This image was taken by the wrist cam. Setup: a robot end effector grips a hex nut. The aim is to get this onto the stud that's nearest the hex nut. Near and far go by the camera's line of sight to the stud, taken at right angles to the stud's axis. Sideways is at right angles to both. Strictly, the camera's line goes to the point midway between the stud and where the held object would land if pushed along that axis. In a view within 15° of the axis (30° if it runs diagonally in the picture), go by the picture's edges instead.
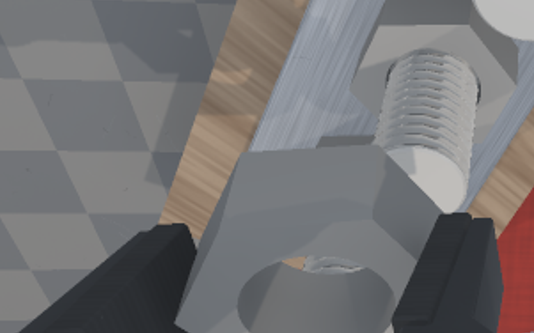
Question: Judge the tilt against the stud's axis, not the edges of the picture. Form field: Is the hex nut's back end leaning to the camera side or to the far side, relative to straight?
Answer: The back end leans 3° to the camera side.
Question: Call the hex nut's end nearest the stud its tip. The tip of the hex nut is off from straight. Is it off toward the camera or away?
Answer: away
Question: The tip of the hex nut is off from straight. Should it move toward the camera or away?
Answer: toward
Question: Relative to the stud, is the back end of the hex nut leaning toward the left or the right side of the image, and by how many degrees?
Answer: Toward the right side, 6 degrees
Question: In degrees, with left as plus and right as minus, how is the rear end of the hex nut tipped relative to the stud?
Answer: -6°
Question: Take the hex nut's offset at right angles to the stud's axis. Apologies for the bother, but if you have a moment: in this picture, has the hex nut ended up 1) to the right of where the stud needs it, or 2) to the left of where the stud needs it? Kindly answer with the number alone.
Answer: 2
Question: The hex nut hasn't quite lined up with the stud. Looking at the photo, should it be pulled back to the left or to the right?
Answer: It should be pulled back to the right.
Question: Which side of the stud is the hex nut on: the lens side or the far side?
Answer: the lens side
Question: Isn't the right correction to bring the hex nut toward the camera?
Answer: No
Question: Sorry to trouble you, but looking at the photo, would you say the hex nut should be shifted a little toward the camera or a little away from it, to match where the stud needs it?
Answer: away
